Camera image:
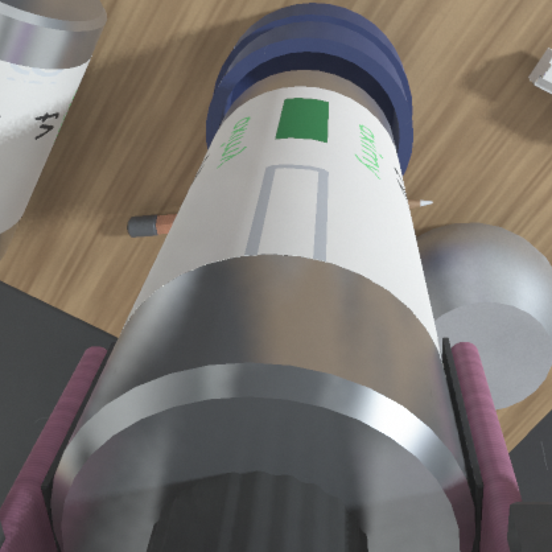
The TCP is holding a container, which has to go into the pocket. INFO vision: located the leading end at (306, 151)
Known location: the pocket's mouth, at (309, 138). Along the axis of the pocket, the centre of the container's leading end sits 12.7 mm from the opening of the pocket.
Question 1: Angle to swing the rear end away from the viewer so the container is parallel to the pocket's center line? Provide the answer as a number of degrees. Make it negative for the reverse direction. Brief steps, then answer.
If it were straight, the container would be seen about 26° from end-on
It's seen about 26° from end-on
Its rear end leans 26 - 26 = 0°
=> 0

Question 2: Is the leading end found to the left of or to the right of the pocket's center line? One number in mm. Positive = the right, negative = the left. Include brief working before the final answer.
Leading end at (306, 151), pocket at (309, 138)
Gap along the axis ≈ 12.7 mm
Pushed straight in, it lands at (308, 131)
Its miss has a component of 1.5 px to the left
Scale that way ≈ 3.61 px/mm
Offset = 1.5 / 3.61 = 0.4 mm
=> -0.4

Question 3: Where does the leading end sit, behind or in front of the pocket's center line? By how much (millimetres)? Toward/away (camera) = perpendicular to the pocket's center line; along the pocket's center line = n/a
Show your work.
Leading end at (306, 151), pocket at (309, 138)
Gap along the axis ≈ 12.7 mm
Pushed straight in, it lands at (308, 131)
Its miss has a component of 7.3 px toward the viewer
Scale that way ≈ 3.31 px/mm
Offset = 7.3 / 3.31 = 2.2 mm
=> In front, 2.2 mm

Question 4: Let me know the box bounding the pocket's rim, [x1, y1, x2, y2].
[219, 51, 399, 217]

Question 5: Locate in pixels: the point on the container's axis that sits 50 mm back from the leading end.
(291, 275)

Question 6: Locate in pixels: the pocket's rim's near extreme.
(319, 52)

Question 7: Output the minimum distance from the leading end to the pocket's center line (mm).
2.2 mm
